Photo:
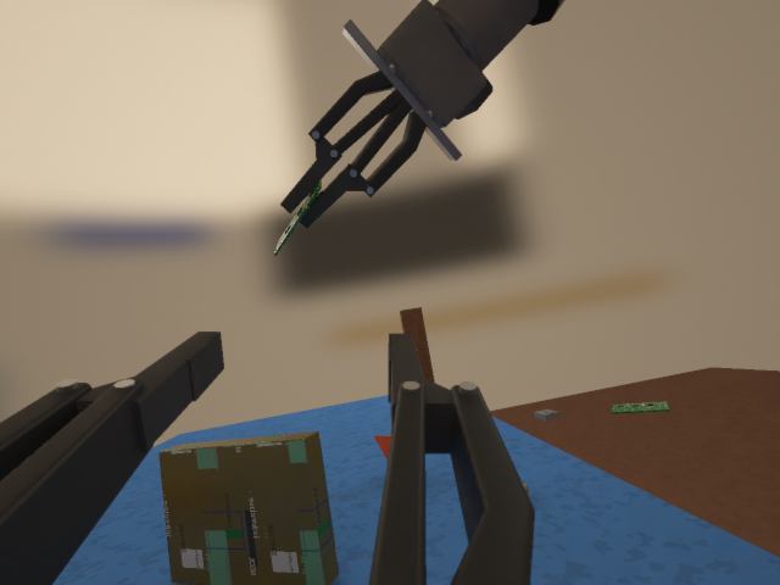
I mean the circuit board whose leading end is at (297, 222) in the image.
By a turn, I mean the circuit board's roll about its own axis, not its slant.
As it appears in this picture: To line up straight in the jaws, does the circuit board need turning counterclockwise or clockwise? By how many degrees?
clockwise, 9.1°

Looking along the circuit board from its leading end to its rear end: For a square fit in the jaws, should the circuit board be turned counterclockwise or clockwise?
clockwise

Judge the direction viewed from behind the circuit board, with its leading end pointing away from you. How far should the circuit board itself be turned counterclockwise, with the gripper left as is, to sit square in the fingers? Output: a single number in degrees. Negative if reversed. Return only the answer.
9.1
